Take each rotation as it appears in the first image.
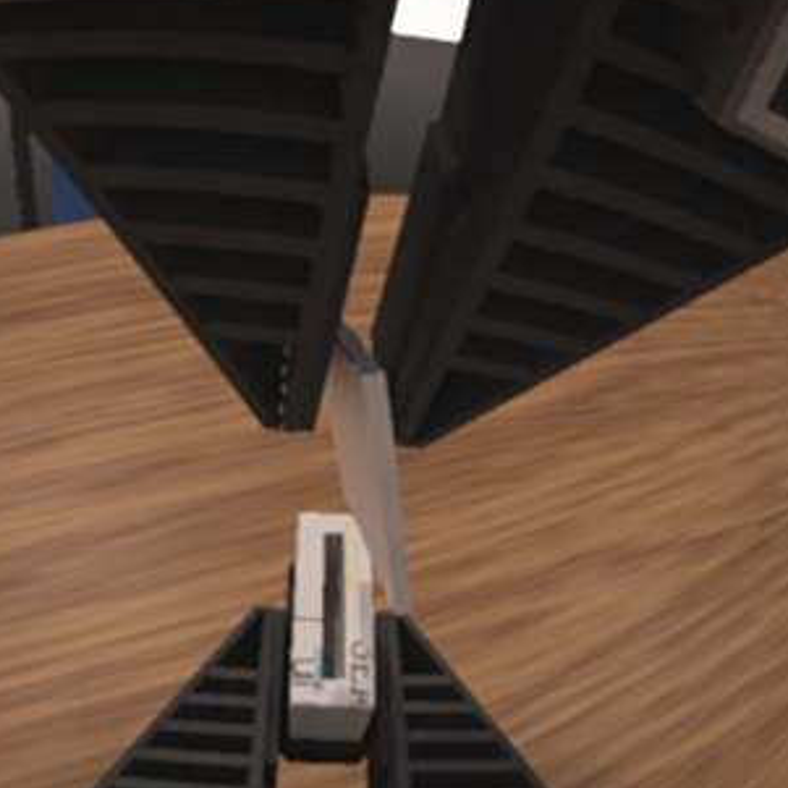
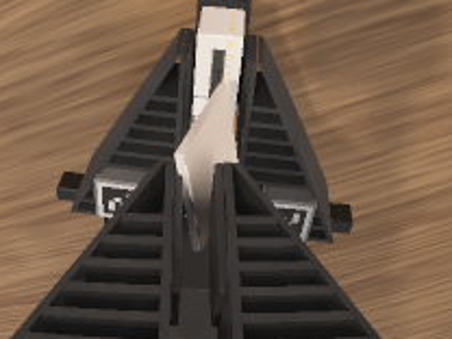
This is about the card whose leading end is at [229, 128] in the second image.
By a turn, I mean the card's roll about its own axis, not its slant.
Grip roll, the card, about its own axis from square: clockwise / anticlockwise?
Anticlockwise

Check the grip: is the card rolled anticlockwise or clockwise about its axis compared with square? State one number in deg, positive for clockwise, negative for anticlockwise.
-12
